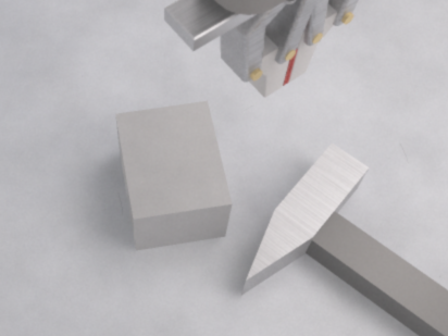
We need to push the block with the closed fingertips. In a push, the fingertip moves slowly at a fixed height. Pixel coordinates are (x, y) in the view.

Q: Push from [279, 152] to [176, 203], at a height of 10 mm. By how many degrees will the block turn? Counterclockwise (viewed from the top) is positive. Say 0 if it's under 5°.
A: -50
